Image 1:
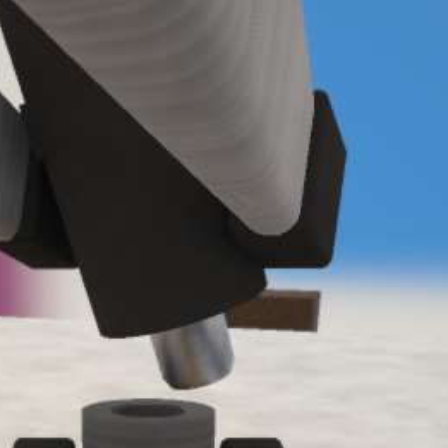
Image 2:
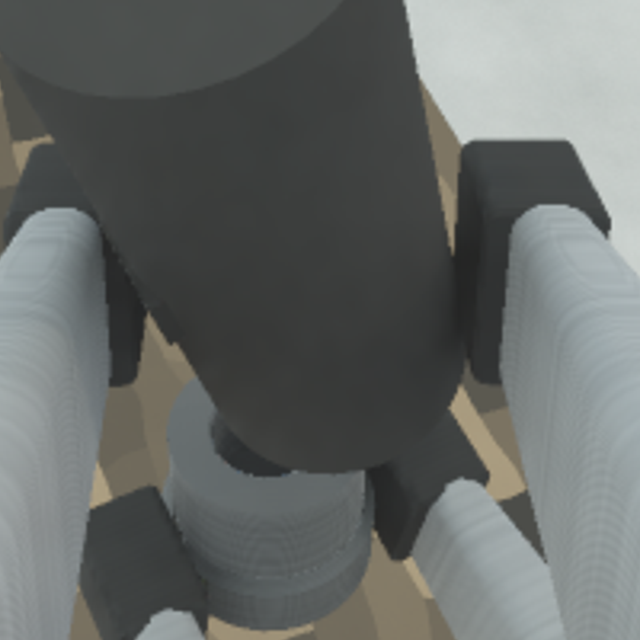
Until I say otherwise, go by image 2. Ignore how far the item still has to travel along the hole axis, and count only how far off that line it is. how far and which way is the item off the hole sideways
10 mm right

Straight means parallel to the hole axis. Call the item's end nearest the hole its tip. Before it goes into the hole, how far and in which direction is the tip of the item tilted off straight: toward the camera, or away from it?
15.3° away from the camera

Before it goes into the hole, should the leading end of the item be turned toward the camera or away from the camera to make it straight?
toward

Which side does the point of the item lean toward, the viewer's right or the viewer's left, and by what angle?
The viewer's right, 10.9°

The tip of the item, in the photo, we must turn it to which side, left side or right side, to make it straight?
left
